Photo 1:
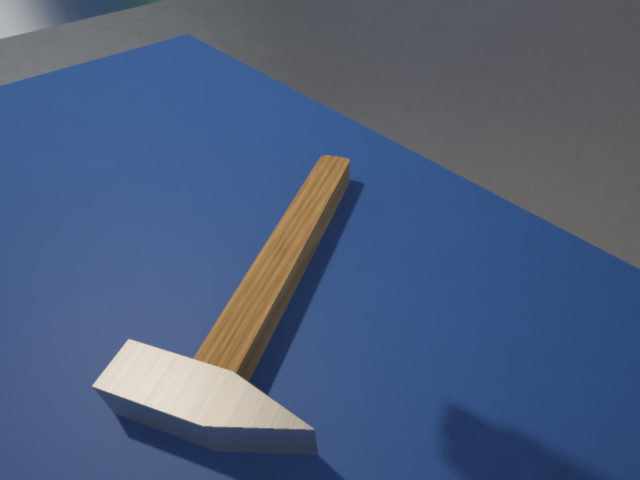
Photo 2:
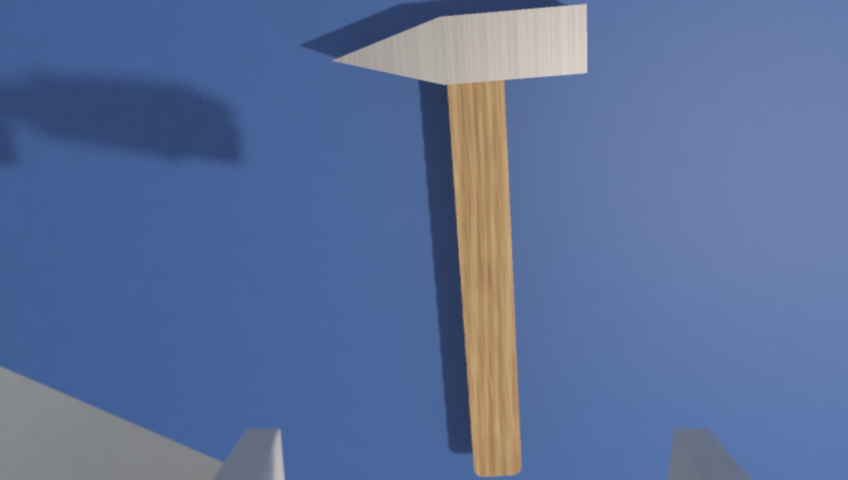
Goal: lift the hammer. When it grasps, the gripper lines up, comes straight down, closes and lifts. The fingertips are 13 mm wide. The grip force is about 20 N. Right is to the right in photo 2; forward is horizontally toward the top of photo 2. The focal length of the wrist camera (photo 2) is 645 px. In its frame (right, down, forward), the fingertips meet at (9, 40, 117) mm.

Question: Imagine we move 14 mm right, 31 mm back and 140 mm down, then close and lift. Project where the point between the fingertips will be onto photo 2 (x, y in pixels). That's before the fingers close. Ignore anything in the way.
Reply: (487, 311)

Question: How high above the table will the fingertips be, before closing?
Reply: 35 mm

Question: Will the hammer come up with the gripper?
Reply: No

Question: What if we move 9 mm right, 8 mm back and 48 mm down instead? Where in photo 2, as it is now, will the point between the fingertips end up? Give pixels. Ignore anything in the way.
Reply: (499, 371)

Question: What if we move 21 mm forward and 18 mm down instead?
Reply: (472, 313)
